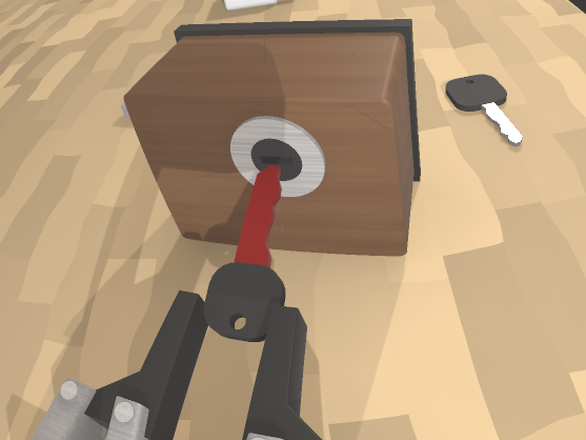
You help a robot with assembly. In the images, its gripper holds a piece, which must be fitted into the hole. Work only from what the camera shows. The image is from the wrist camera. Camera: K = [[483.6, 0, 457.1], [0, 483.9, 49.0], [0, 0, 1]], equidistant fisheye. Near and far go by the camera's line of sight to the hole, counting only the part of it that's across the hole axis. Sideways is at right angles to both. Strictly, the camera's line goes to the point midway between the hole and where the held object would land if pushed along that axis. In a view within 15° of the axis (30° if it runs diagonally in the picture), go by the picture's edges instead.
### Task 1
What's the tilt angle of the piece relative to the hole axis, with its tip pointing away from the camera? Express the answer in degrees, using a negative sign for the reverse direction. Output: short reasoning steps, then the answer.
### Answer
If it were straight, the piece would be seen about 45° from end-on
It's seen about 57° from end-on
Its back end leans 57 - 45 = 12° away from the camera, so its tip points toward the camera
So: -12

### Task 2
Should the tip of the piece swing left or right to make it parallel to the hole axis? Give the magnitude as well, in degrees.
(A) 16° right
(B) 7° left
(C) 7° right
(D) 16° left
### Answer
C

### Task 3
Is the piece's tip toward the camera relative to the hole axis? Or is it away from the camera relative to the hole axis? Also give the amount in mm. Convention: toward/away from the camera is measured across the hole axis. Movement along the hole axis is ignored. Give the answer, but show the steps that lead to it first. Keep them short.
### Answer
Tip at (275, 167), hole at (276, 160)
Gap along the axis ≈ 1.7 mm
Pushed straight in, it lands at (277, 163)
Its miss has a component of 2.7 px away from the camera
Scale that way ≈ 2.59 px/mm
Offset = 2.7 / 2.59 = 1.0 mm
So: Away, 1.0 mm
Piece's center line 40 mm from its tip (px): (243, 307)
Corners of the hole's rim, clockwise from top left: (259, 155), (291, 157), (293, 164), (261, 163)
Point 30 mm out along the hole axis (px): (241, 242)
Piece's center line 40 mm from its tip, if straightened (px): (226, 286)
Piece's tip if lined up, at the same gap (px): (274, 164)
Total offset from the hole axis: 1.2 mm
